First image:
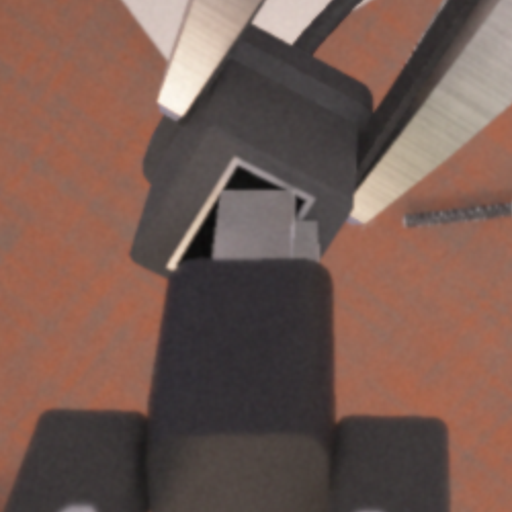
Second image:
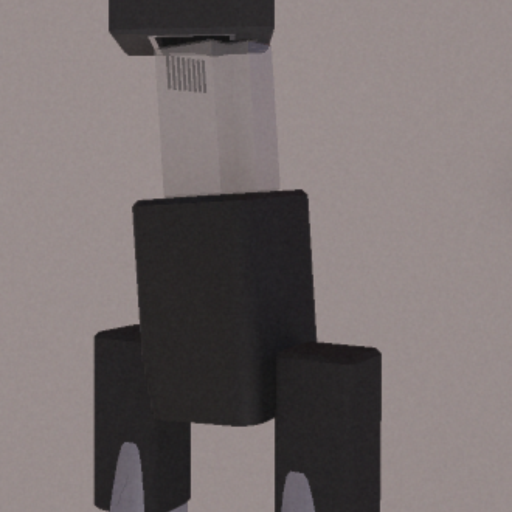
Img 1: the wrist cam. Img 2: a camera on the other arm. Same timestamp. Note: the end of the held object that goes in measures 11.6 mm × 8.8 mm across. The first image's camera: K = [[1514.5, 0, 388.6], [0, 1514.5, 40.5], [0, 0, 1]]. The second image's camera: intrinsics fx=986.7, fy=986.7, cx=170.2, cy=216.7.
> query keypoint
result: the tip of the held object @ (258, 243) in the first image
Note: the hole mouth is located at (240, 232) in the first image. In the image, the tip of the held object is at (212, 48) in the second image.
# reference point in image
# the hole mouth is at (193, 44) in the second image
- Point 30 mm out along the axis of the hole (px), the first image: (202, 435)
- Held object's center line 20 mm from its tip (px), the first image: (249, 374)
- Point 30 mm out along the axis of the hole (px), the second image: (197, 335)
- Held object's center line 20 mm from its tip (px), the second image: (224, 242)
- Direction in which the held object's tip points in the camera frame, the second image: [-0.06, -1.00, -0.02]
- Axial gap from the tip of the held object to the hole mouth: 0.4 mm
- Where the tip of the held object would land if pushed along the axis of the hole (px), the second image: (212, 44)
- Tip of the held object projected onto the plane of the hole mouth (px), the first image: (259, 241)

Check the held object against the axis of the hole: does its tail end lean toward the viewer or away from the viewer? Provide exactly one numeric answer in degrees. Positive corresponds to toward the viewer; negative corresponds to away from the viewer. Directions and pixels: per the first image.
-1

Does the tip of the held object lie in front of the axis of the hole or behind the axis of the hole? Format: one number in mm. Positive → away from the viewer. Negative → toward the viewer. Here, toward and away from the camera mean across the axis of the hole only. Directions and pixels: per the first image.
+0.6

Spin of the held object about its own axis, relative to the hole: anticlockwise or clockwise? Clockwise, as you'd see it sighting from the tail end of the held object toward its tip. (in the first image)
Anticlockwise

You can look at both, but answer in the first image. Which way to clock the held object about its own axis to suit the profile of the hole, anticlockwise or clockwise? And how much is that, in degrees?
Clockwise, 30°

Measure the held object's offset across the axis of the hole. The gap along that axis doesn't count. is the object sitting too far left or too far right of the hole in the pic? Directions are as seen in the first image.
too far right

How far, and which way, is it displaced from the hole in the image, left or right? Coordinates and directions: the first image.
1.8 mm right

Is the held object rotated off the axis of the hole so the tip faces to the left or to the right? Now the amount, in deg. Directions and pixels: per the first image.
Left, 3°

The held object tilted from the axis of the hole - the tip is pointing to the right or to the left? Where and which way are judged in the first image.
Left

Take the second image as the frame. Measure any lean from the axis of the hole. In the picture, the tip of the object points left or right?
left
